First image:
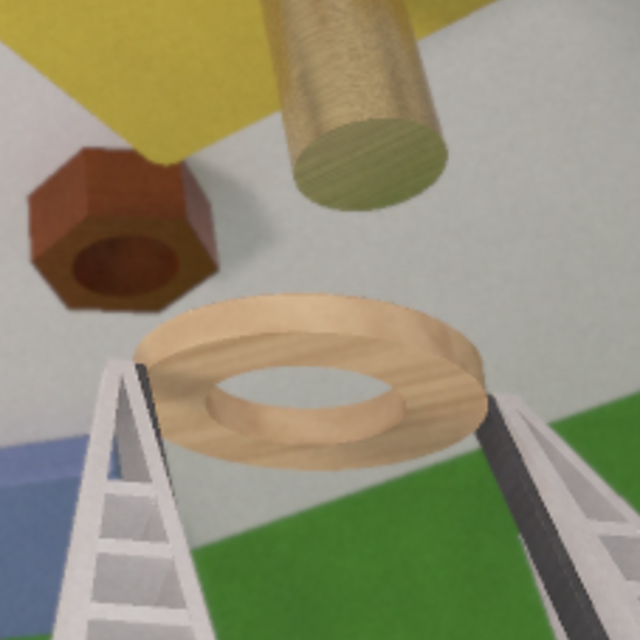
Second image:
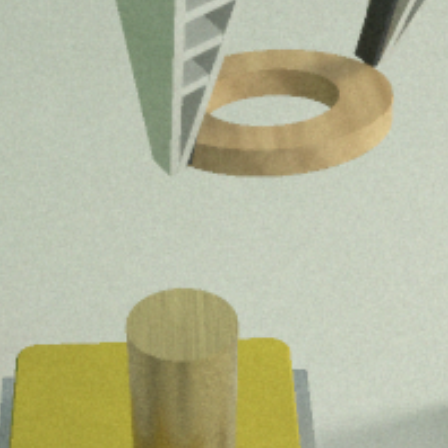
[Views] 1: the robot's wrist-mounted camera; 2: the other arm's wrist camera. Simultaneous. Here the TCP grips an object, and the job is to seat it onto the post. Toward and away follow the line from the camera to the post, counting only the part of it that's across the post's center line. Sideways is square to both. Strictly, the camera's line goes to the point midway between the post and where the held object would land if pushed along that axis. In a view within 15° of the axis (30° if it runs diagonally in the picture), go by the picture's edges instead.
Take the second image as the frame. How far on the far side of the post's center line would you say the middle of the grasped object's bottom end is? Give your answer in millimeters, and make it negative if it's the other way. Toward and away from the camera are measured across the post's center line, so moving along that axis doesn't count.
8.3

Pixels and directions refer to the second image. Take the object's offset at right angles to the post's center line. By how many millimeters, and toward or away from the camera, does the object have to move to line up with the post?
8.3 mm toward the camera.
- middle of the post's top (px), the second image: [181, 323]

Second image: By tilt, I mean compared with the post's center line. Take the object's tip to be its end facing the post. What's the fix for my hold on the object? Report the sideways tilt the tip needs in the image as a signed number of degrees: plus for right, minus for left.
-2.4°

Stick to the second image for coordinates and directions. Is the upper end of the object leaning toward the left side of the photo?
Yes

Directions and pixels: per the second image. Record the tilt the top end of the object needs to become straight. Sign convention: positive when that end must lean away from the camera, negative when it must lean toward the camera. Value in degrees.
-8.5°
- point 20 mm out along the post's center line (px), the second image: [180, 236]
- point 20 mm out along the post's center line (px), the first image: [397, 284]
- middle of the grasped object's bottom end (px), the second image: [270, 123]
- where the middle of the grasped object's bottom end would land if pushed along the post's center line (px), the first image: [260, 136]
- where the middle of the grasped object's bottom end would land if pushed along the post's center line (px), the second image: [264, 294]
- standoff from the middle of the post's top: 37.4 mm
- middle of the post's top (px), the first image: [369, 166]
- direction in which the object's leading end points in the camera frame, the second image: [0.09, 0.78, 0.61]
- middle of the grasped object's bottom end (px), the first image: [302, 369]
